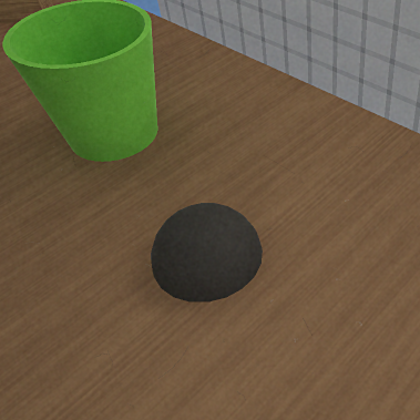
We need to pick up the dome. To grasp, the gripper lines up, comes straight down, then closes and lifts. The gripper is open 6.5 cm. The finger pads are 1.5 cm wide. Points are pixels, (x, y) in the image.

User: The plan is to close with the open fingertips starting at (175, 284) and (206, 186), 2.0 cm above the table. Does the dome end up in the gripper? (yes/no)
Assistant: no
